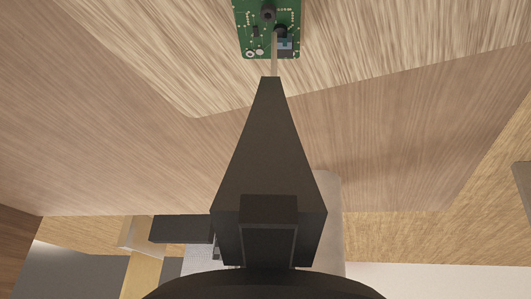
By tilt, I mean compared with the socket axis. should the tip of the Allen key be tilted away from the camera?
no
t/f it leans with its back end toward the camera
true
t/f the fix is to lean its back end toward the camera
false
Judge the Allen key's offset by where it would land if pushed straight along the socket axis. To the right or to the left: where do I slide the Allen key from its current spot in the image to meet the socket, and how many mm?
To the left, 3.9 mm
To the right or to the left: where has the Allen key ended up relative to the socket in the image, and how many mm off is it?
To the right, 3.9 mm
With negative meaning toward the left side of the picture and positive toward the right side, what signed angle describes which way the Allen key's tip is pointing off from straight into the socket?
-2.1°
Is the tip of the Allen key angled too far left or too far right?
Too far left
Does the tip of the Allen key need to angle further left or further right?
Further right
